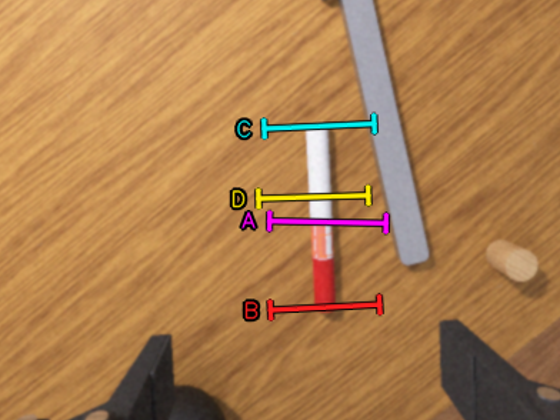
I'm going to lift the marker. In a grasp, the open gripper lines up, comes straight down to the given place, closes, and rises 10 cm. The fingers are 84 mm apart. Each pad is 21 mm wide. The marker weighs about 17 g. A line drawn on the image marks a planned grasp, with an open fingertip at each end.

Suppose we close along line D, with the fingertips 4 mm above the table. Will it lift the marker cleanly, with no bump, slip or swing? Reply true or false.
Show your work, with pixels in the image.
Open fingertips: [258, 198] and [368, 195]
Way in: clear.
The fingers overlap it by 13 mm from their tips.
Width at the pads: 16 mm
Once gripped, the pads press on it head-on.
Weight: about 17 g
Center of mass: [321, 217], 15 mm horizontally from the middle of where it's gripped
The pads can hold that.
Answer: true
